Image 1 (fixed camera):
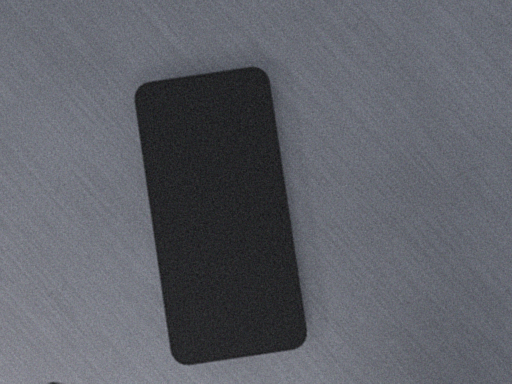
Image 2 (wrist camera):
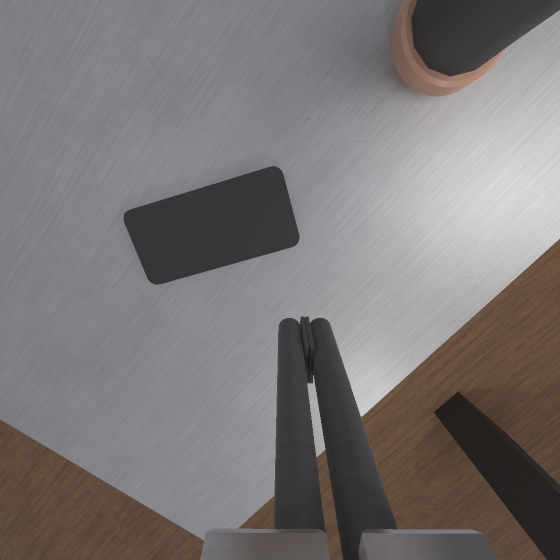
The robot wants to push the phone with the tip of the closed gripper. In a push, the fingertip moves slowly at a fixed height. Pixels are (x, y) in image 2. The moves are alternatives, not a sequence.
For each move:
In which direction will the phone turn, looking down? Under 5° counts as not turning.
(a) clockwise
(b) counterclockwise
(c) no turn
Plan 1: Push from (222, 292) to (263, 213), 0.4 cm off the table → b
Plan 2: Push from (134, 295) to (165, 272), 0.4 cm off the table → c
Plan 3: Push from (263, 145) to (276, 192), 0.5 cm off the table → a
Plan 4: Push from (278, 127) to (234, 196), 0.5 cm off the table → a
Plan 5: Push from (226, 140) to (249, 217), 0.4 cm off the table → a
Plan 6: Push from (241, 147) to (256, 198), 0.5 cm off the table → a
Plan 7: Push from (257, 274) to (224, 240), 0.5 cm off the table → c
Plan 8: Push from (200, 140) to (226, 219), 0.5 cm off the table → a
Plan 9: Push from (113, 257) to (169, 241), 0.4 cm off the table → c
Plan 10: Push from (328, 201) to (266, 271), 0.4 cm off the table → a
